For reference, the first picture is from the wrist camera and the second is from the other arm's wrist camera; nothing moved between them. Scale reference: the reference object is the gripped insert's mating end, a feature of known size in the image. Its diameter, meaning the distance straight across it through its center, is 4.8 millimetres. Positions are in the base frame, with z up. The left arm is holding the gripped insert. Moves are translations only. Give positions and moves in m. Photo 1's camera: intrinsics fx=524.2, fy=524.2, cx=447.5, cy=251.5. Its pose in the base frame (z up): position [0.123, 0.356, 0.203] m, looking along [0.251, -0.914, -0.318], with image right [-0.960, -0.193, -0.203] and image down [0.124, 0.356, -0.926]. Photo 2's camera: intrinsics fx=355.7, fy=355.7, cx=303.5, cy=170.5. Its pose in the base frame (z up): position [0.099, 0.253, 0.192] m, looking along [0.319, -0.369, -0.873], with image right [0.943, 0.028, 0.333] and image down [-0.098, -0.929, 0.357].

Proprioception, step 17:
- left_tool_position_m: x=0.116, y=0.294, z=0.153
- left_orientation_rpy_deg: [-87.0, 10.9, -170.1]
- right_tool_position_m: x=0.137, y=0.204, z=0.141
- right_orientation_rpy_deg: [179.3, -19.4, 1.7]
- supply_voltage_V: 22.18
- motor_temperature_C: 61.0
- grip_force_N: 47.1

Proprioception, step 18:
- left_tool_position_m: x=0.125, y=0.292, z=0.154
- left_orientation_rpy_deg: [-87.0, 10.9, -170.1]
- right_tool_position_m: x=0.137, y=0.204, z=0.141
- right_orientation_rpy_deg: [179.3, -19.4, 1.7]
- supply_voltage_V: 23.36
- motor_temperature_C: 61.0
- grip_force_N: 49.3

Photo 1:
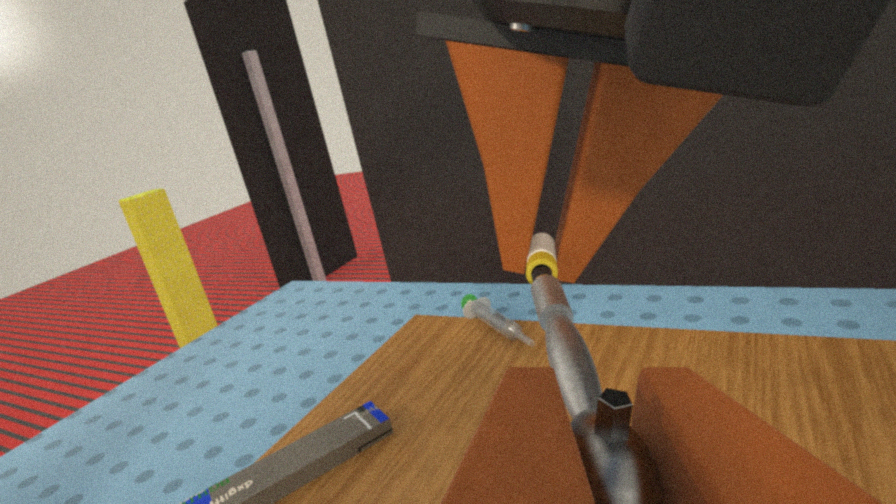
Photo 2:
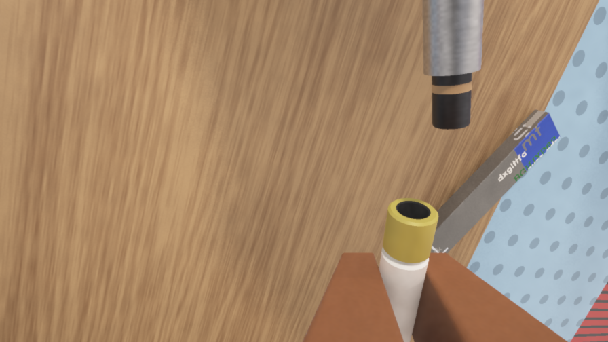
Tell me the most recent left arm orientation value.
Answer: [-87.0, 10.9, -170.1]
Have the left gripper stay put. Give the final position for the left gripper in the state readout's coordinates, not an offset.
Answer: x=0.125, y=0.292, z=0.154
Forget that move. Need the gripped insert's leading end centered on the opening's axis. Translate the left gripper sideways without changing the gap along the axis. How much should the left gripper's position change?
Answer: x=0.001, y=0.000, z=-0.005
